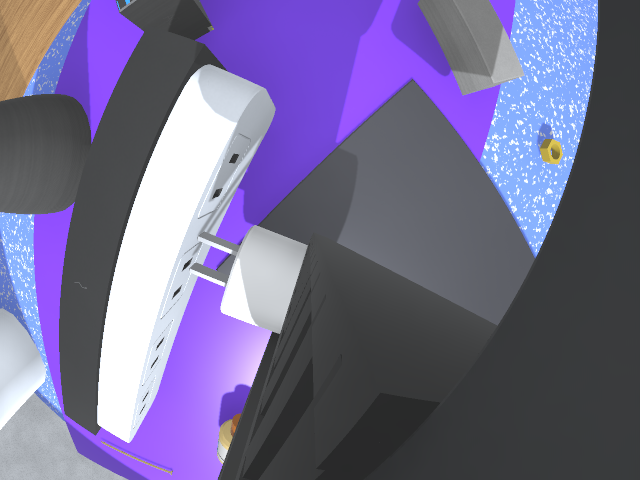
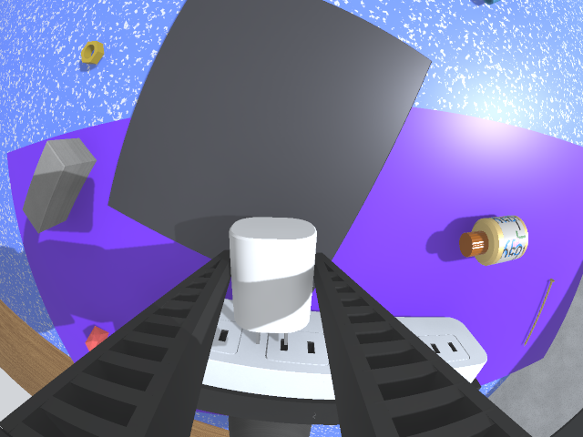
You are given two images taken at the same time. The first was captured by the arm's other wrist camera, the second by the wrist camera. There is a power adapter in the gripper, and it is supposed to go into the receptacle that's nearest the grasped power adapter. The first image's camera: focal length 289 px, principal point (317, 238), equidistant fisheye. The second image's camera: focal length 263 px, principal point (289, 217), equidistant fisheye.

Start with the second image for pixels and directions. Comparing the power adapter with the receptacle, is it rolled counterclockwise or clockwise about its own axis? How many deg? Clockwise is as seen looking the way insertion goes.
2° counterclockwise
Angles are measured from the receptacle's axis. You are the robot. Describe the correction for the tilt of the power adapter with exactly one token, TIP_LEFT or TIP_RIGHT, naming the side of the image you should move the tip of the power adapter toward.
TIP_LEFT
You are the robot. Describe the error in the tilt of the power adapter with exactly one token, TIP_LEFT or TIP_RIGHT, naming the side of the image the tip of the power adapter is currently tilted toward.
TIP_RIGHT
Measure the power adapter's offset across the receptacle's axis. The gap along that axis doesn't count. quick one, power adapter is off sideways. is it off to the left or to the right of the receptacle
to the left
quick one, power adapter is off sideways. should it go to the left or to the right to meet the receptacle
to the right
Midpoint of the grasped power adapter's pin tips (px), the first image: (195, 251)
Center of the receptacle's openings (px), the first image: (182, 278)
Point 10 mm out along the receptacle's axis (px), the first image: (205, 291)
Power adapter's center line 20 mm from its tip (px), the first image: (246, 272)
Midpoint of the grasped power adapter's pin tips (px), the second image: (272, 340)
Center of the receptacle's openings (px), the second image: (297, 346)
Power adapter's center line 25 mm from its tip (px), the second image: (272, 297)
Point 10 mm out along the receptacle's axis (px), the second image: (301, 330)
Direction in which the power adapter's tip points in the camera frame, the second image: [-0.04, 0.96, 0.28]
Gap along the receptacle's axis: 0.9 mm
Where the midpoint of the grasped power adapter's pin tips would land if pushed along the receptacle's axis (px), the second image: (271, 342)
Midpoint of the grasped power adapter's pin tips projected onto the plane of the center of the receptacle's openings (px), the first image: (193, 250)
